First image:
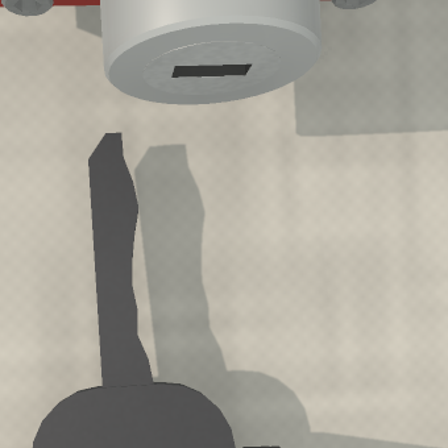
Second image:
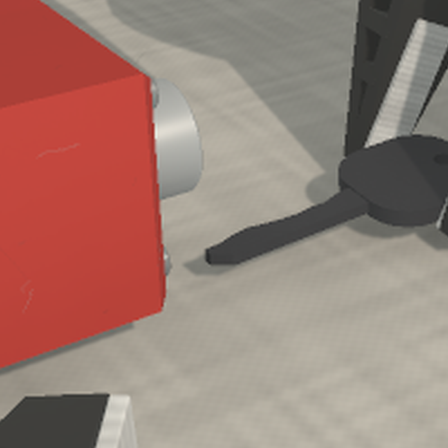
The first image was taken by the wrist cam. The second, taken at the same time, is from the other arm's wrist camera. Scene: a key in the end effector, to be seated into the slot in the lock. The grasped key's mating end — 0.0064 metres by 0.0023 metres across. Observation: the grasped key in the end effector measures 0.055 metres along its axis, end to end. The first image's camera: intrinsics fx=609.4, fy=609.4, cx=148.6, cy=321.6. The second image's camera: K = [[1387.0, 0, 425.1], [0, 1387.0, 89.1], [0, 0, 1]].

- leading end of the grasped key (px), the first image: [113, 135]
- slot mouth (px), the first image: [211, 70]
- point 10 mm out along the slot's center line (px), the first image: [216, 181]
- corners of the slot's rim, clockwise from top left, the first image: [174, 65], [252, 63], [245, 75], [171, 77]
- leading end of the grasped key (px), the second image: [207, 257]
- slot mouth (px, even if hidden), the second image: [175, 134]
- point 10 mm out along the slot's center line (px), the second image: [228, 119]
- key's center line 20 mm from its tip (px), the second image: [309, 218]
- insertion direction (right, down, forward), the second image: [-0.80, 0.23, -0.55]
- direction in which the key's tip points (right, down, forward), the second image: [-0.80, 0.27, -0.54]
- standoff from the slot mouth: 0.2 mm
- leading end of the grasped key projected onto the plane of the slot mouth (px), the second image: [206, 257]
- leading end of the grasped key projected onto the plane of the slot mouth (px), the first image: [113, 134]

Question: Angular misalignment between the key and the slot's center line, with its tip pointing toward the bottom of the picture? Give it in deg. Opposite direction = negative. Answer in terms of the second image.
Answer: 2

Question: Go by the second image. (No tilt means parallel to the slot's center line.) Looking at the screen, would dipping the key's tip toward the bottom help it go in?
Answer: No

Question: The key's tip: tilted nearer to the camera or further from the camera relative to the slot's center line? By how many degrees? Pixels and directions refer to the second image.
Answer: 1° further

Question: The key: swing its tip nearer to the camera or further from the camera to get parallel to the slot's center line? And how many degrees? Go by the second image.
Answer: 1° nearer
